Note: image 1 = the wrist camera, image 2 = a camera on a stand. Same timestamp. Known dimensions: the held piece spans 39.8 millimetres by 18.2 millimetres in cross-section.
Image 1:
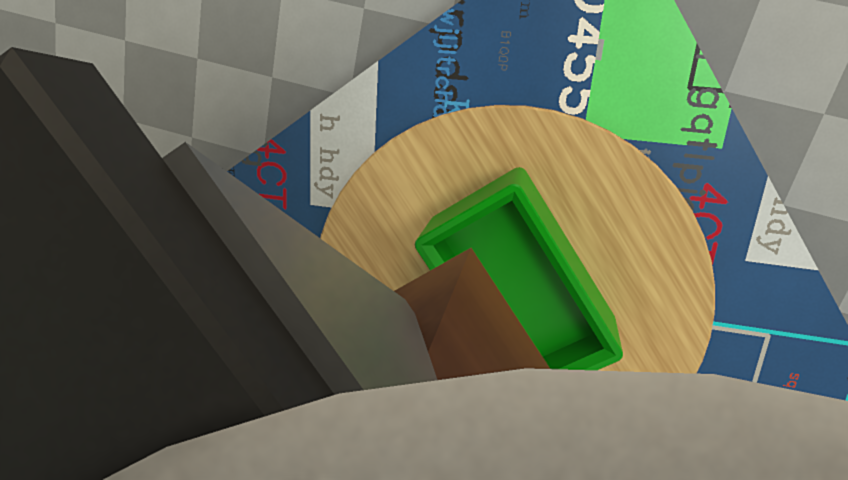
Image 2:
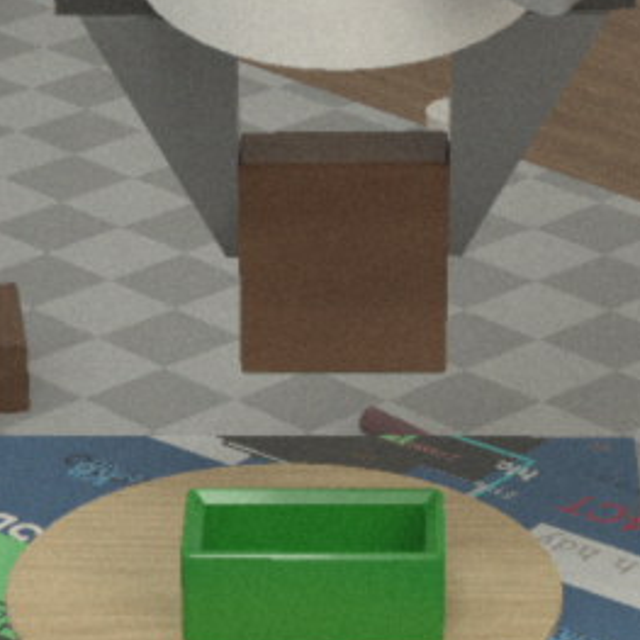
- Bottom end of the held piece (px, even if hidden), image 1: [487, 353]
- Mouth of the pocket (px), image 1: [517, 300]
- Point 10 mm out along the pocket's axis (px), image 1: [515, 317]
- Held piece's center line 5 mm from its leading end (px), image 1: [484, 366]
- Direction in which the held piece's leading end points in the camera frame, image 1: [0.21, -0.31, 0.93]
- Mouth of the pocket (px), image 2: [313, 520]
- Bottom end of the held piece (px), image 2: [343, 356]
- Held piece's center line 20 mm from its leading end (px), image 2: [343, 261]
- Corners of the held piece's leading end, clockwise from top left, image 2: [247, 339], [440, 338], [442, 373], [244, 373]
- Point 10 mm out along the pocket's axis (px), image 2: [313, 476]
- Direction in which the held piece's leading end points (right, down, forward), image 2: [0.04, 0.88, 0.48]
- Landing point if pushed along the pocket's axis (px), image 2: [343, 519]
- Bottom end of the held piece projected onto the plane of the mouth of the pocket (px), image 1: [502, 282]
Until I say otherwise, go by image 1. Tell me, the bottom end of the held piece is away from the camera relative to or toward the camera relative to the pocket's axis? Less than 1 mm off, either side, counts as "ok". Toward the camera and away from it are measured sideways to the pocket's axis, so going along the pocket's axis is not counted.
Toward
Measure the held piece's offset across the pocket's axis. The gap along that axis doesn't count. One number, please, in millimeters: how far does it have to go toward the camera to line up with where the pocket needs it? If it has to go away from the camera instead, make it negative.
-4.0 mm
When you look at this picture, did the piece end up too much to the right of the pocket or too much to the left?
left
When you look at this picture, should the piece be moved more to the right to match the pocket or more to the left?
right
